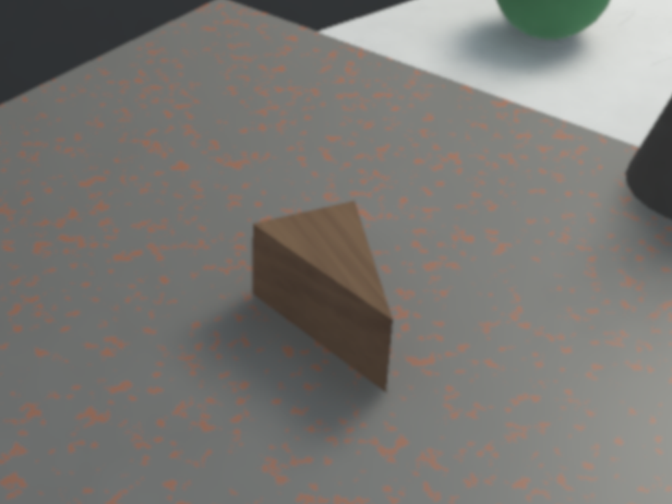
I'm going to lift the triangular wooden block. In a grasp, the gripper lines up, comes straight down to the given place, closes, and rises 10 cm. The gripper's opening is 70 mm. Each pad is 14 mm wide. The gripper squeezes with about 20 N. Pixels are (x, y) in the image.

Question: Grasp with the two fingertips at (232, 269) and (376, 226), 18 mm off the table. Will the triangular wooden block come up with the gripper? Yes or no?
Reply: Yes
